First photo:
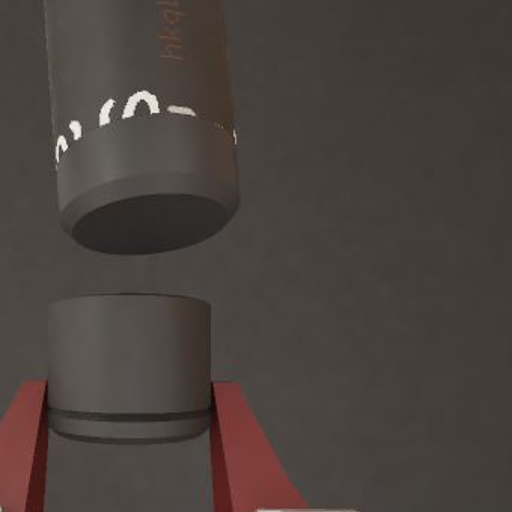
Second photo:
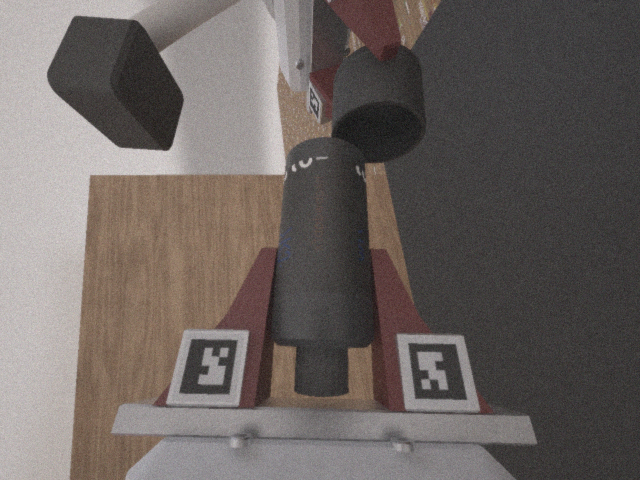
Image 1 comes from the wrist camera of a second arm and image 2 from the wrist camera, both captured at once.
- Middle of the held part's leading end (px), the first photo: (149, 230)
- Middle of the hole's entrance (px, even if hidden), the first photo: (129, 307)
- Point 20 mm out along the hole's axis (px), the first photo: (129, 222)
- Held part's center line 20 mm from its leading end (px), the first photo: (140, 121)
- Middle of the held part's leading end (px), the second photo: (325, 162)
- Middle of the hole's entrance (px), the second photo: (376, 137)
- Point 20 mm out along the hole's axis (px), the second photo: (377, 181)
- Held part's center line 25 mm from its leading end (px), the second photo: (324, 218)
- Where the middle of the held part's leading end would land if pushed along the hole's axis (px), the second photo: (326, 139)
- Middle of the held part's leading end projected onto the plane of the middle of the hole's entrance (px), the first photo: (149, 290)
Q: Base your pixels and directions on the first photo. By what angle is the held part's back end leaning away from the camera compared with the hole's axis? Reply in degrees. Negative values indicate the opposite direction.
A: 1
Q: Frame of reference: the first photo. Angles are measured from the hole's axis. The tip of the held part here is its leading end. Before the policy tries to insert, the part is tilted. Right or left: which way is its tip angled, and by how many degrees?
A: Right, 5 degrees
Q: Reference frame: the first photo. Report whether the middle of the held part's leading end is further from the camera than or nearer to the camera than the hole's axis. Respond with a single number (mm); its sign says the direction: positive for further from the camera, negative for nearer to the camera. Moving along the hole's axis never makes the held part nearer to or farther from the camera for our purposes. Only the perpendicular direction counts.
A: -20.2
